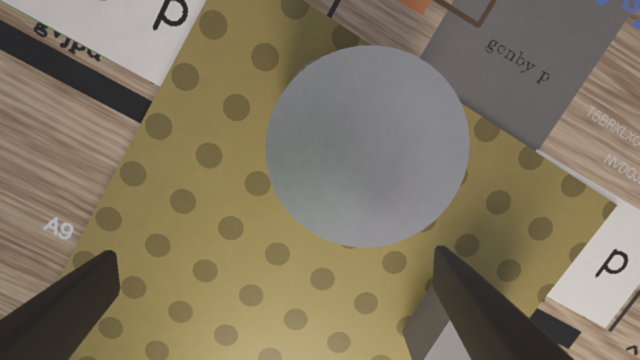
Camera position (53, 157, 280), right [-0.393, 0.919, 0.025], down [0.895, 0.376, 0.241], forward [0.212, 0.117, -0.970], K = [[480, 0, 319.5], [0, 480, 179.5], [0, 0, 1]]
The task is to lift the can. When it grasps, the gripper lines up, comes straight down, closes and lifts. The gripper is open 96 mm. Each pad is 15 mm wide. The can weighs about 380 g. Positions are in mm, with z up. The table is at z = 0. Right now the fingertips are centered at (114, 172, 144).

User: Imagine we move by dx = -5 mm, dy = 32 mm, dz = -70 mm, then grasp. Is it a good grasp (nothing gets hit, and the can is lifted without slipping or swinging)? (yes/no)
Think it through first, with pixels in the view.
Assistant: Open fingertips: (249, 220) and (462, 217)
Their height above the table: 74 mm
Way in: clear.
The fingers overlap it by 36 mm from their tips.
They meet a corner or a slope.
That's too steep for friction to hold.
Answer: no
